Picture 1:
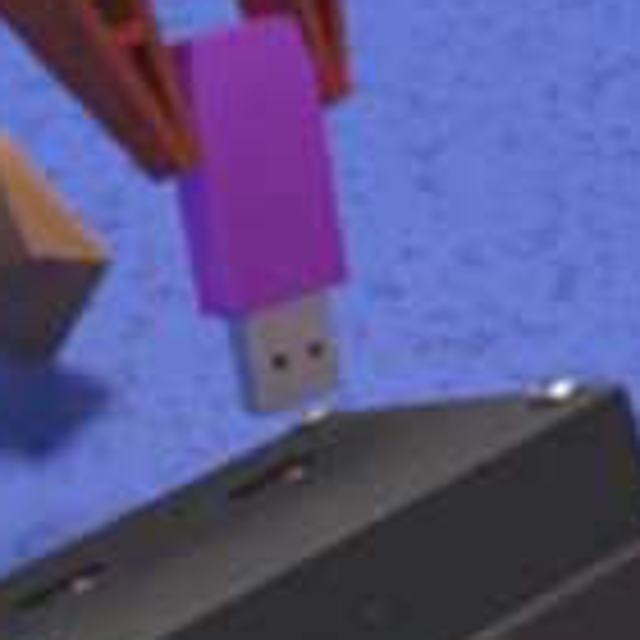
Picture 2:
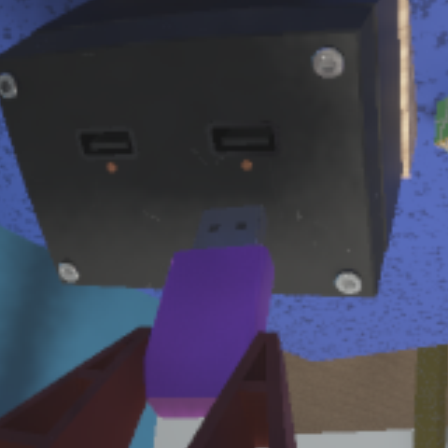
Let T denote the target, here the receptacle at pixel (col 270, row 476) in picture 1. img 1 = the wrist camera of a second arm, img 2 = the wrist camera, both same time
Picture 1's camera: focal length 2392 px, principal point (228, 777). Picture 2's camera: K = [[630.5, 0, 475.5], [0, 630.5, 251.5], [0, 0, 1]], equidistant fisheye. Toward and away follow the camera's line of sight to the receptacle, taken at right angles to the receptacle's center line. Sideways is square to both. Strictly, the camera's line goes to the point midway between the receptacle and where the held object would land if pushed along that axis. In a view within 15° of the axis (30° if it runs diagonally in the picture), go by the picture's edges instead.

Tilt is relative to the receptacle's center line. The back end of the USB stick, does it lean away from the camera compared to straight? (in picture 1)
No
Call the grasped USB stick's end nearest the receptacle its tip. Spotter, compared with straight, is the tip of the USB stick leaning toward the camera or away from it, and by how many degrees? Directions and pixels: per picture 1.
Away from the camera, 5°
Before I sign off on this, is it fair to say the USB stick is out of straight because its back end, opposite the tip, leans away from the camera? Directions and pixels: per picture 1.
No
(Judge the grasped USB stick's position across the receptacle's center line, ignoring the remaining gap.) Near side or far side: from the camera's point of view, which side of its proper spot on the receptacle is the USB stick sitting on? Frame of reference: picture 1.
Near side
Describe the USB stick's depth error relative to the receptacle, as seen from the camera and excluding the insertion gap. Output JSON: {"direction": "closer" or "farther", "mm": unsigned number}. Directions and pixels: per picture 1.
{"direction": "closer", "mm": 10.0}
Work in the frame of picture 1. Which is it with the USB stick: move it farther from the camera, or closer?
Move it farther from the camera, 10.0 mm.
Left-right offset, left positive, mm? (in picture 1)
-5.7 mm
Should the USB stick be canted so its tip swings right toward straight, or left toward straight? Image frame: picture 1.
Right
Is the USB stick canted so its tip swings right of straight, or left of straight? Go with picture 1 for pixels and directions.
Left
